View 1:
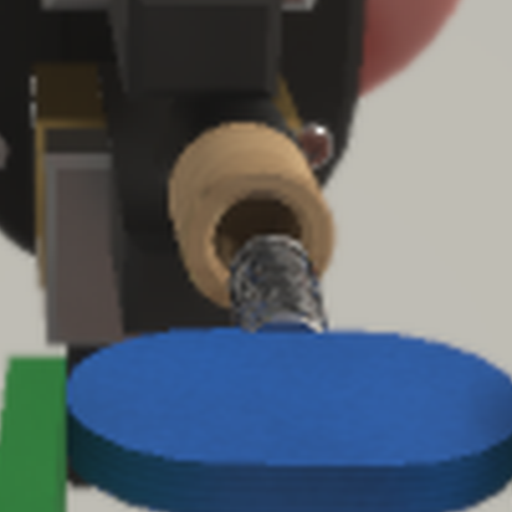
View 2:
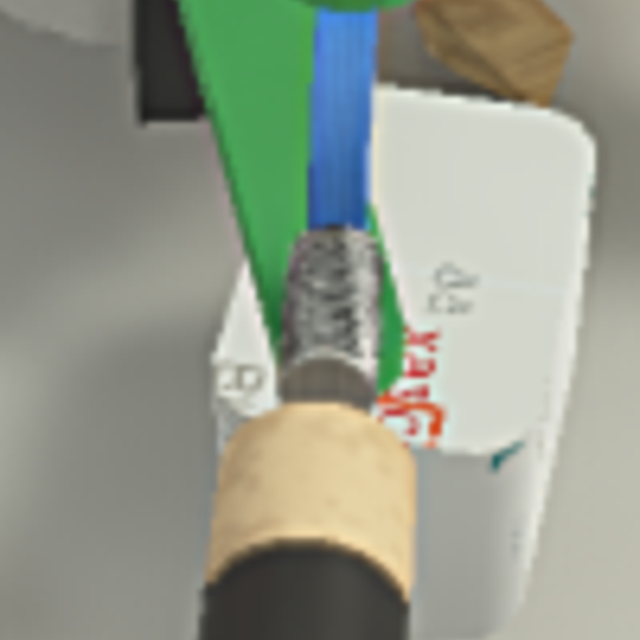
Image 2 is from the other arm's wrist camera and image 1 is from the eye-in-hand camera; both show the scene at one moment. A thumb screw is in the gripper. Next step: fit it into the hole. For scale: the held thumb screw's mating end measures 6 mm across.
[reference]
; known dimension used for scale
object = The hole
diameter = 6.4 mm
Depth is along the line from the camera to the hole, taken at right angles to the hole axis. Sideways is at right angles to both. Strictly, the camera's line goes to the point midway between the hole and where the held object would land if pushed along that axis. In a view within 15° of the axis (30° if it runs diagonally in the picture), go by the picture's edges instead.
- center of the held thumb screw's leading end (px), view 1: (271, 275)
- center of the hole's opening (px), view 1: (259, 242)
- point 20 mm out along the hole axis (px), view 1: (301, 351)
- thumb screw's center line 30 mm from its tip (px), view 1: (302, 479)
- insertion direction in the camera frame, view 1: [-0.10, -0.43, 0.89]
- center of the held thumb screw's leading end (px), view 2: (325, 394)
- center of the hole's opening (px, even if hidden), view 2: (318, 472)
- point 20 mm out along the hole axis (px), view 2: (338, 252)
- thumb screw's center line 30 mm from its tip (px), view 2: (345, 129)
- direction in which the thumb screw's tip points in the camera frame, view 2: [-0.06, 0.68, -0.73]
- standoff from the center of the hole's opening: 6.7 mm
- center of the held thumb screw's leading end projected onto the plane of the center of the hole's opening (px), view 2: (318, 472)
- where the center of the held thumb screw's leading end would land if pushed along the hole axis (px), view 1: (259, 242)
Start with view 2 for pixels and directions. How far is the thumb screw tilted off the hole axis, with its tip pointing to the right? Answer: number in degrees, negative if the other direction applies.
1
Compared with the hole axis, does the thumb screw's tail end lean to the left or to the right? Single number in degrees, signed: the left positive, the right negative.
1
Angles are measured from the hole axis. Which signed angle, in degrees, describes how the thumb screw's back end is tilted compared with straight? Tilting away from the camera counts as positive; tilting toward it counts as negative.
+5°
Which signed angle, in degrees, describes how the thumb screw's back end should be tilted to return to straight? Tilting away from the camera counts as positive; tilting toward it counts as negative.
-5°
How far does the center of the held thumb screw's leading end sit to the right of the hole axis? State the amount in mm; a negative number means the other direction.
0.0
